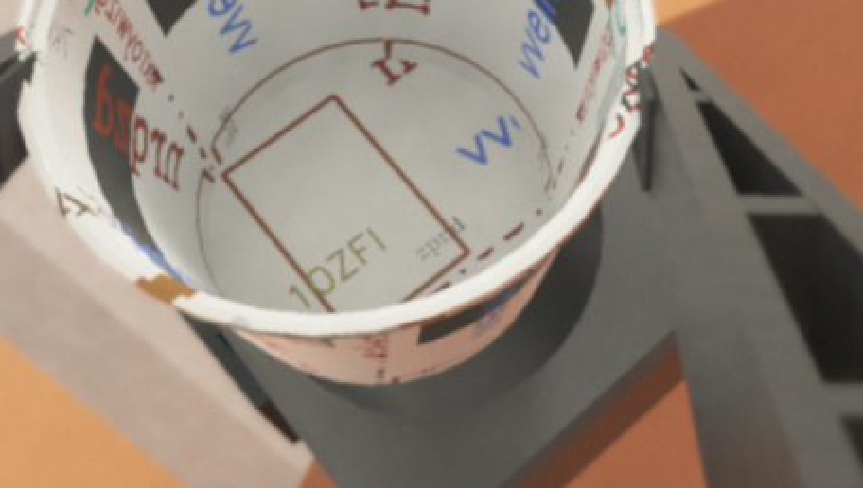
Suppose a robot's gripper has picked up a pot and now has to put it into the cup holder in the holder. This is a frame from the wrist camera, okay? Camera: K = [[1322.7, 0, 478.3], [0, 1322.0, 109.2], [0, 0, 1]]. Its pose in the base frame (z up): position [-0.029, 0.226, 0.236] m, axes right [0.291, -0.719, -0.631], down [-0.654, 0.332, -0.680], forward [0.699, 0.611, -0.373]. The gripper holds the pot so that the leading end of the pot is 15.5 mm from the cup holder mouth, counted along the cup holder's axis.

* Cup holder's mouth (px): (426, 236)
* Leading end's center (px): (378, 210)
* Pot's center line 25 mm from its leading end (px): (361, 137)
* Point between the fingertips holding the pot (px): (350, 65)
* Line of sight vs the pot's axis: 22°
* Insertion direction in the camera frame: [0.22, 0.37, 0.90]
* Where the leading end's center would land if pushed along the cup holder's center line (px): (407, 241)
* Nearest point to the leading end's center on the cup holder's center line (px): (398, 205)

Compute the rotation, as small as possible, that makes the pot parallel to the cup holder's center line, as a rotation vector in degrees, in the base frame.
[-9, -2, -7]

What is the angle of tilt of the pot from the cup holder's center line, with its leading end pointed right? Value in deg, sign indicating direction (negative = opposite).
-11

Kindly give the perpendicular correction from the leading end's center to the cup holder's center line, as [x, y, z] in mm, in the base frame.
[1.1, -2.5, -1.1]

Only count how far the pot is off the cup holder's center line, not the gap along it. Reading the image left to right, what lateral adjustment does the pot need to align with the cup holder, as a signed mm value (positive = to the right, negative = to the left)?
+2.9 mm

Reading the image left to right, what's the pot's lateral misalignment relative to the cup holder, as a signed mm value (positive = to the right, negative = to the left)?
-2.9 mm

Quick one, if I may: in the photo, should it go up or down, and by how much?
Up, 0.6 mm

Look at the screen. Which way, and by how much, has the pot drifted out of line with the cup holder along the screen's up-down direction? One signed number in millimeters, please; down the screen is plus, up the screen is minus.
+0.6 mm

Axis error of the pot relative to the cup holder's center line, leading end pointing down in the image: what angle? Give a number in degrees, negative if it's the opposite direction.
3

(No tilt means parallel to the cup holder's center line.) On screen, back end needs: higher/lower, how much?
Lower, 3°
